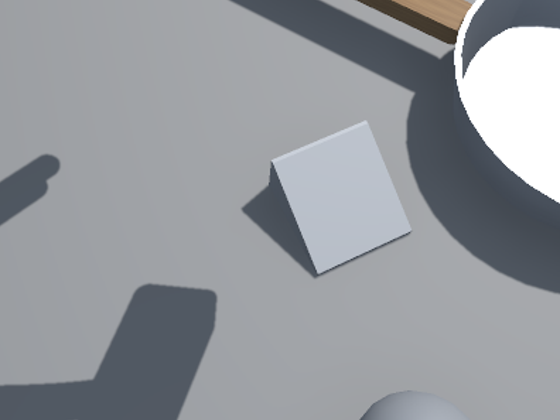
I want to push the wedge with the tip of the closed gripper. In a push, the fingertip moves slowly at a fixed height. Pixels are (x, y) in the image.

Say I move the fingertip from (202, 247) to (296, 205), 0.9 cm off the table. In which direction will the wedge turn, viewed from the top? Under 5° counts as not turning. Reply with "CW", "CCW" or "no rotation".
no rotation
